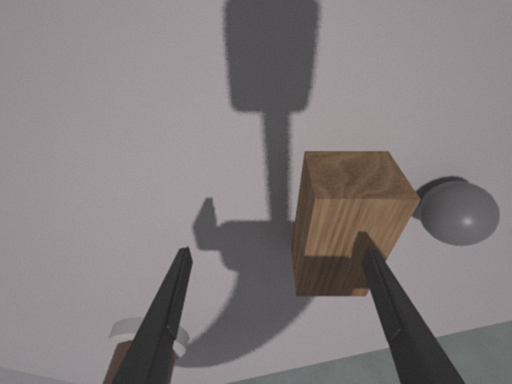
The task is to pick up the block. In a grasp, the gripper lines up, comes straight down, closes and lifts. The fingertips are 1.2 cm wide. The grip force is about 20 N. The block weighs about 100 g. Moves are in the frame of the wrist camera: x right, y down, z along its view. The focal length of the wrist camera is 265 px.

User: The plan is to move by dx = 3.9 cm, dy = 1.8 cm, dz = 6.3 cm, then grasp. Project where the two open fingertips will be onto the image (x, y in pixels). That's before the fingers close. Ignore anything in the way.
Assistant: [268, 259] and [383, 260]

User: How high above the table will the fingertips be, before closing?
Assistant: 1.8 cm

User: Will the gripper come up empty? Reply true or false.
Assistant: false
